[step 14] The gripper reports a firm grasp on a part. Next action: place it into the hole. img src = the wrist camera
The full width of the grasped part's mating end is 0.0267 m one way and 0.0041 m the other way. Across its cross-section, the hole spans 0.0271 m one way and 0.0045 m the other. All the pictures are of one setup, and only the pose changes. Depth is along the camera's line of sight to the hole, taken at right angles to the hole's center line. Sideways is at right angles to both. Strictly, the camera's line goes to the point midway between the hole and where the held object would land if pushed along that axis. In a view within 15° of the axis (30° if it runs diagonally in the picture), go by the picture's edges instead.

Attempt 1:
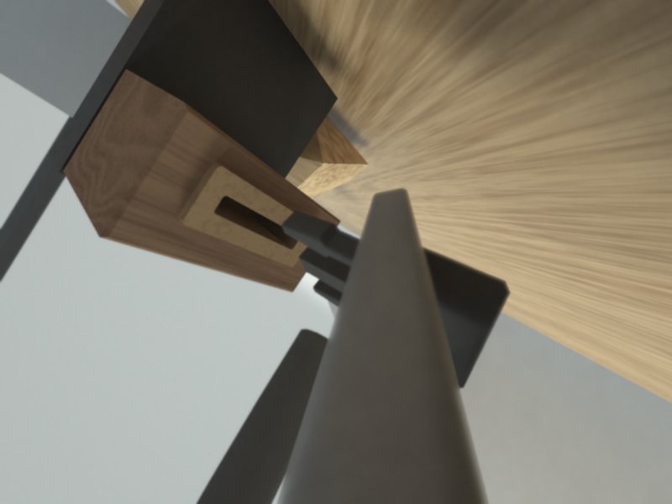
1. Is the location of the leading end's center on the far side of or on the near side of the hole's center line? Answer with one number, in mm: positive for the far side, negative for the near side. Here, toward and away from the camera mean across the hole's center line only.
-2.3
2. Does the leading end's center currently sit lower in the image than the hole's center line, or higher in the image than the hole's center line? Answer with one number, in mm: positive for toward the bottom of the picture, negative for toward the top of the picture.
-0.9
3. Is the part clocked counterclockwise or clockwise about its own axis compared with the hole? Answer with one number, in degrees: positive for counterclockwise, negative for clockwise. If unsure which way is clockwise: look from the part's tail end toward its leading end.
-24
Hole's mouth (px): (263, 226)
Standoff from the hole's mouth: 17.7 mm

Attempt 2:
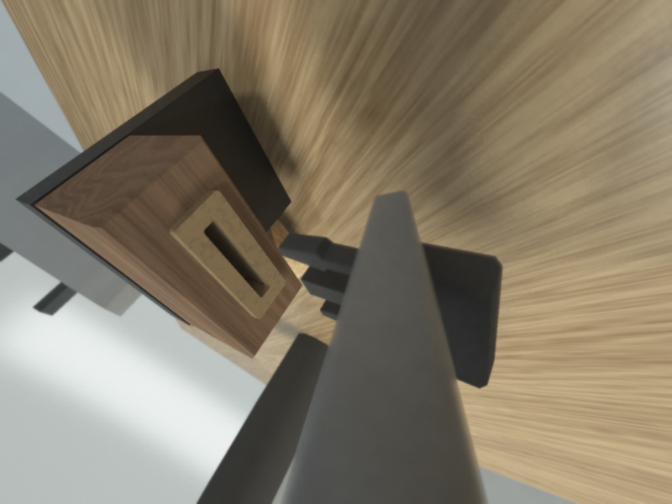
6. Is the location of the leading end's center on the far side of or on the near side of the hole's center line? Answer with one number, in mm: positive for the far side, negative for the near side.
-2.2
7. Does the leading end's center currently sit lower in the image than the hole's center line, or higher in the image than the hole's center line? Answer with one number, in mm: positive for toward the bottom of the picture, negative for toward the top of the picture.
-1.2
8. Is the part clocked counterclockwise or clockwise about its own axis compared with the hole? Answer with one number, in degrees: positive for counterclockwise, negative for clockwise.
0
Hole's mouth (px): (241, 262)
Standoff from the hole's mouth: 23.2 mm

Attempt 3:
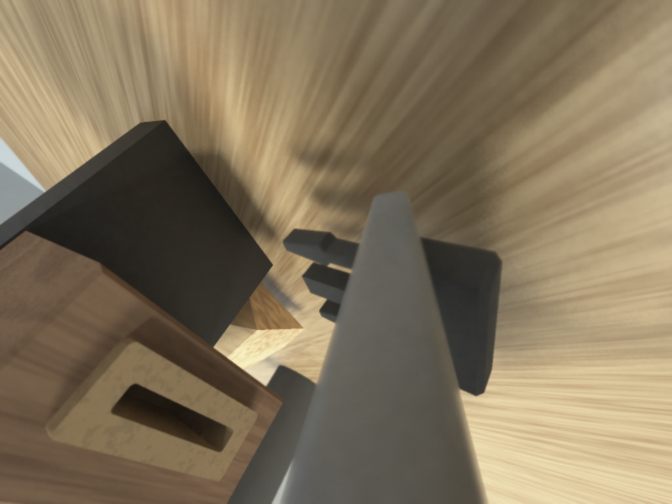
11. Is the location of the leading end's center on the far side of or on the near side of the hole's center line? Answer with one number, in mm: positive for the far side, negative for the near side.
5.7
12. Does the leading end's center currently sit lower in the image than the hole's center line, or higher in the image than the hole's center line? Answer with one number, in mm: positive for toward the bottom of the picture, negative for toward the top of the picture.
-32.7
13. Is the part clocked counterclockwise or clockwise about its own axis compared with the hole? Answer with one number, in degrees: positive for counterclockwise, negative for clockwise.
-5
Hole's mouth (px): (183, 423)
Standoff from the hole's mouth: 6.3 mm

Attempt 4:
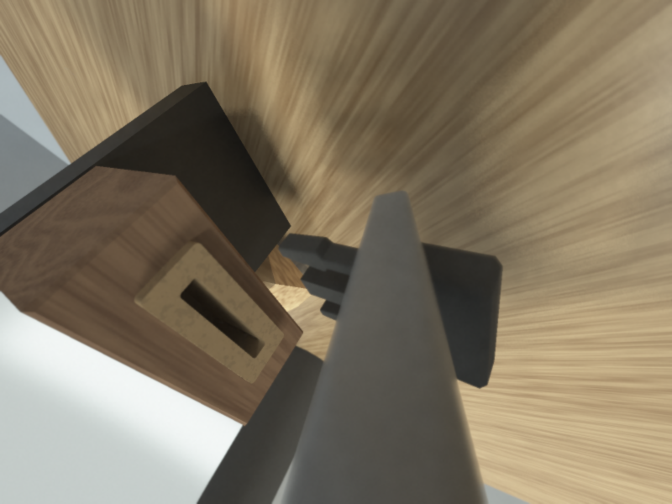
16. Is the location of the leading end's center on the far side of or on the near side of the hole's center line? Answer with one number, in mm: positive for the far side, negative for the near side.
4.1
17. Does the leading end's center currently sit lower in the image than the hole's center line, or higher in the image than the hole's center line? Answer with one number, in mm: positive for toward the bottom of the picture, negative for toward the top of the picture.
-14.3
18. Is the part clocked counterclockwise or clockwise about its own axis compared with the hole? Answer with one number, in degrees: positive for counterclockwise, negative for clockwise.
0
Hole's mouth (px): (229, 323)
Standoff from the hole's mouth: 11.5 mm

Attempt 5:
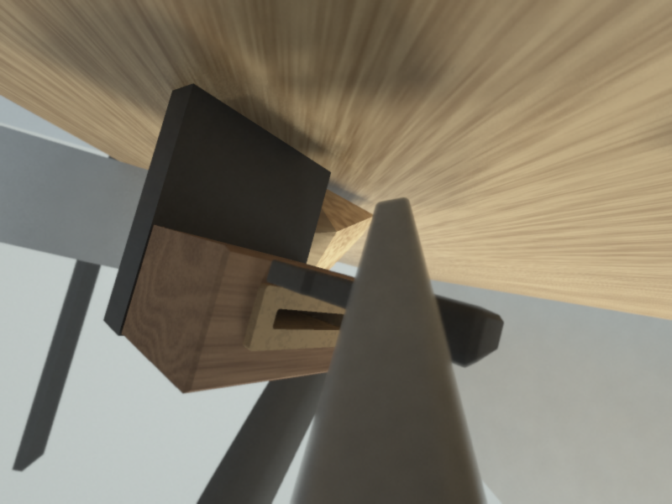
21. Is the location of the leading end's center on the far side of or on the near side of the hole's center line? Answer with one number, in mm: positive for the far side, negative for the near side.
-13.3
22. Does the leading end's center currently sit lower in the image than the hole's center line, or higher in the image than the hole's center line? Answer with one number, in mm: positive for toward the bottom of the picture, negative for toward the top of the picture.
-8.1
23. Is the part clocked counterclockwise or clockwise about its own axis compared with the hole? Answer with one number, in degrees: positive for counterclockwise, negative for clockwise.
-1
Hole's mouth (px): (316, 320)
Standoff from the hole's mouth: 5.0 mm

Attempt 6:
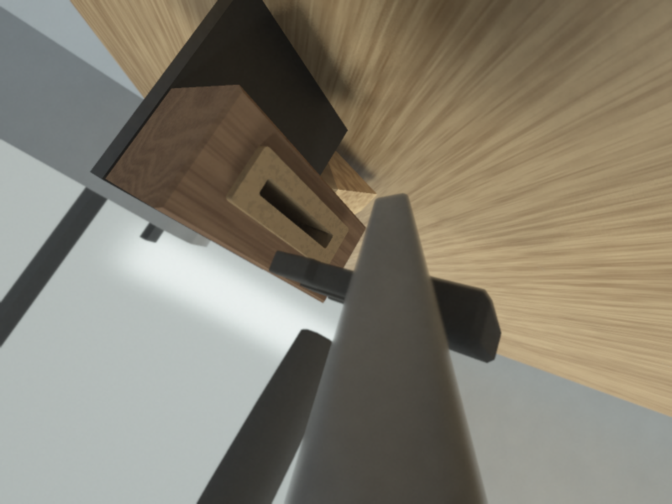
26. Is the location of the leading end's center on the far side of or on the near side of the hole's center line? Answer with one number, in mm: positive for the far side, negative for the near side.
-3.4
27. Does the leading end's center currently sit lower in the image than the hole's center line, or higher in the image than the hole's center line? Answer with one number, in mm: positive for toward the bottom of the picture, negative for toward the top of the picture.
11.9
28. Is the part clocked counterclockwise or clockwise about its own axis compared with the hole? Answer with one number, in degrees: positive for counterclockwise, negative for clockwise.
4
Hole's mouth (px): (301, 217)
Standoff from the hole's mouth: 13.4 mm

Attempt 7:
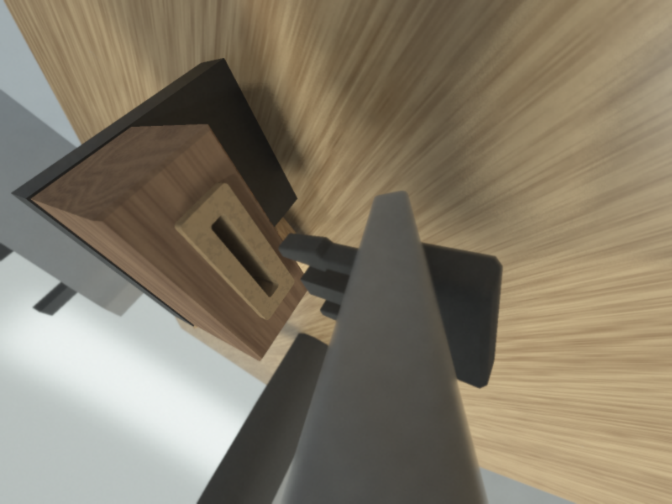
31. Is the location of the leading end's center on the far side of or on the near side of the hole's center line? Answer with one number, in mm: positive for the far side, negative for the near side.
0.0
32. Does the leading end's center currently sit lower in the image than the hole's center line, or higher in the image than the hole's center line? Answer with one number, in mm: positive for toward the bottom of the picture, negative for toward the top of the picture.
0.0
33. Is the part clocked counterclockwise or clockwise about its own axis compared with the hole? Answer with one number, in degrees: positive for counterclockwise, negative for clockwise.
0
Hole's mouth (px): (249, 260)
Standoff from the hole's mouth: 18.4 mm

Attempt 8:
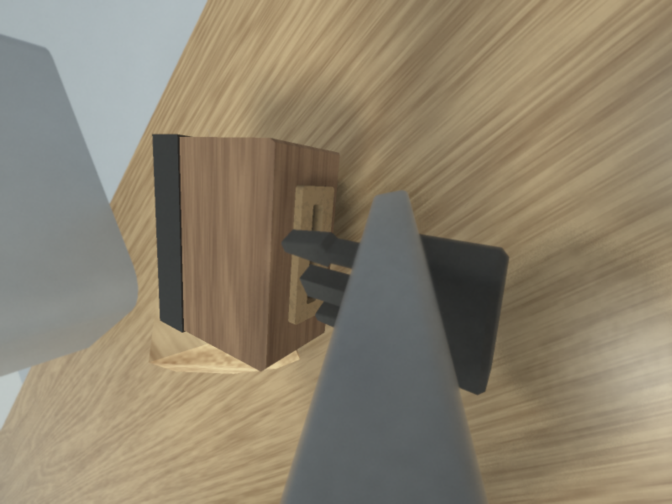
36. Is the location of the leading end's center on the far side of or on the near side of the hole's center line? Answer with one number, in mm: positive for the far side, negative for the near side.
-16.5
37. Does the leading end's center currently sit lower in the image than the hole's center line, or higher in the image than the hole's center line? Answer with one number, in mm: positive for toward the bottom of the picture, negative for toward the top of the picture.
5.9
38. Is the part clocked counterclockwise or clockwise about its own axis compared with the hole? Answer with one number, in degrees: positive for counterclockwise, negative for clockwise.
34
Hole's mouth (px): (314, 255)
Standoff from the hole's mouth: 11.0 mm
